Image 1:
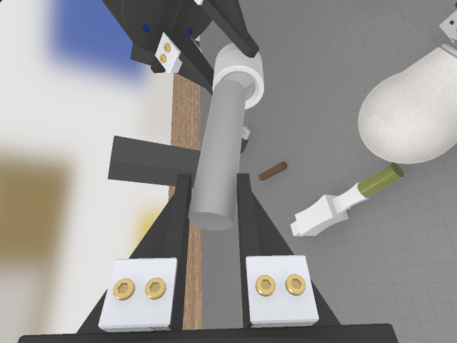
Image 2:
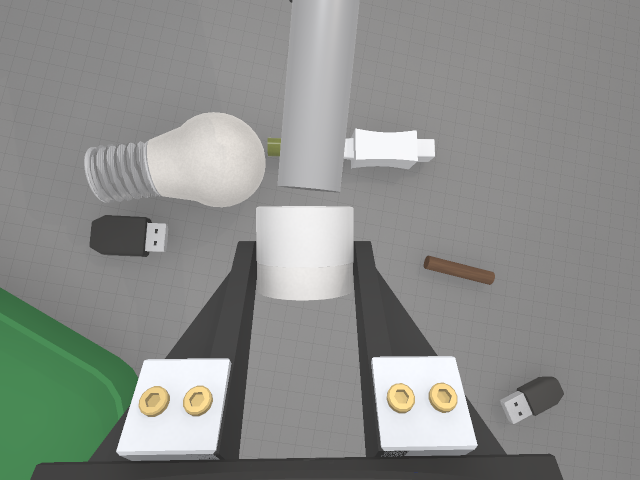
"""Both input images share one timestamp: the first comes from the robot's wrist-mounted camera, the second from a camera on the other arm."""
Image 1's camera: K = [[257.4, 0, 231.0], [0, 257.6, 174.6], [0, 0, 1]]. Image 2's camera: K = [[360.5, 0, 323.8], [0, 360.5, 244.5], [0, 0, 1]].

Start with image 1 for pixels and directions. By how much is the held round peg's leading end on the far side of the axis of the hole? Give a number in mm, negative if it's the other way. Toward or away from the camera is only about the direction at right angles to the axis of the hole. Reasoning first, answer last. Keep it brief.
Image 1: tip at (229, 93), hole at (238, 90)
Image 2: tip at (308, 189), hole at (305, 207)
Let g be the gap along the axis, d the offset away from image 1's camera, and s the offset to the right in image 1
s ≈ -4.5 mm
In image 1 it looks 1.7 mm out along the axis: 0.57 g + 0.82 d + 0.02 s = 1.7
In image 2 it looks 4.9 mm out along the axis: 1.0 g - 0.01 d - 0.01 s = 4.9
Solving: g = 4.8 mm, d = -1.2 mm
Final answer: -1.2

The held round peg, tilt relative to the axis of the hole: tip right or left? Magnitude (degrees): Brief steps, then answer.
Tip at (229, 93)
50 mm back along its center line: (217, 173)
If it were straight, that would be at (226, 168)
The difference has a component of 8.8 px left
At about 2.41 px/mm, that's 8.8 / 2.41 = 3.7 mm
Its back end leans asin(3.7 / 50) = 4° that way, so its tip points right
Final answer: 4° right

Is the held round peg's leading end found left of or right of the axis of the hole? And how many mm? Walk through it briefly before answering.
Tip at (229, 93), hole at (238, 90)
Gap along the axis ≈ 4.8 mm
Pushed straight in, it lands at (230, 88)
Its miss has a component of 8.3 px left
Scale that way ≈ 1.86 px/mm
Offset = 8.3 / 1.86 = 4.5 mm
Final answer: 4.5 mm left

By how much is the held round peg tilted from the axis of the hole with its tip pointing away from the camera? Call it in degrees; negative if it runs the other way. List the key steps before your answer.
Tip at (229, 93)
50 mm back along its center line: (217, 173)
If it were straight, that would be at (226, 168)
The difference has a component of 5.1 px away from the camera
At about 1.47 px/mm, that's 5.1 / 1.47 = 3.5 mm
Its back end leans asin(3.5 / 50) = 4° that way, so its tip points towards the camera
Final answer: -4
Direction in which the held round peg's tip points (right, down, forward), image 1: [0.10, -0.84, 0.54]
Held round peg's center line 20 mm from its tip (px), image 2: (315, 114)
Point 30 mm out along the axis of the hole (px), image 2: (304, 99)
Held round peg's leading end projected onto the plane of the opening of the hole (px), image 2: (308, 206)
